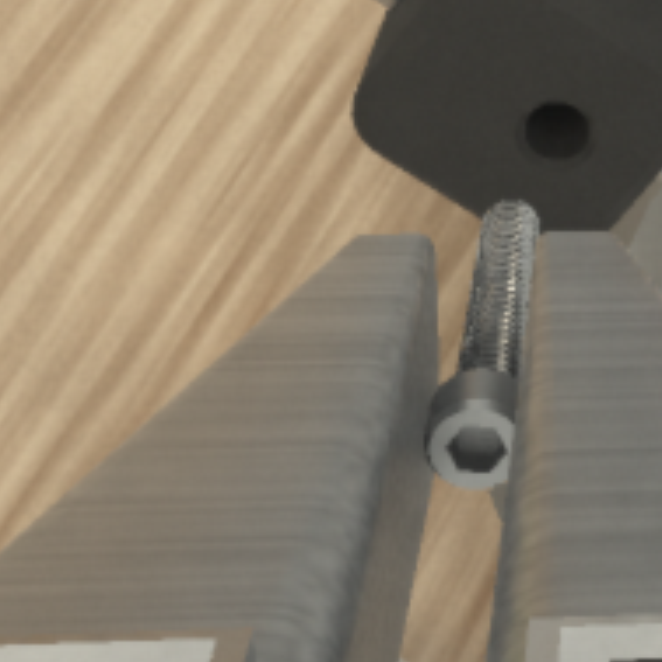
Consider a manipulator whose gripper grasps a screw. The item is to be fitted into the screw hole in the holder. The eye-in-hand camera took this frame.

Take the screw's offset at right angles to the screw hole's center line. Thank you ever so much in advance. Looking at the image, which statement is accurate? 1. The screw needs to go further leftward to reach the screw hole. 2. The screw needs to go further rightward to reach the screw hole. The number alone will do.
2
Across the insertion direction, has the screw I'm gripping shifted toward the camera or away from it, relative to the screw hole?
It has shifted away from the camera.
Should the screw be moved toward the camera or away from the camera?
toward the camera
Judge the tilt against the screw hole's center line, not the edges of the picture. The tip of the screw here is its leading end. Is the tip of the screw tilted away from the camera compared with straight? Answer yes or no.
yes
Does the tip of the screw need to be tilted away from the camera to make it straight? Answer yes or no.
no
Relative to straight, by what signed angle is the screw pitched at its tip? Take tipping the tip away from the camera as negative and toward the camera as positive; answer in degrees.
-3°
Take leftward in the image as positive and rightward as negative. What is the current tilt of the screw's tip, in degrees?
2°
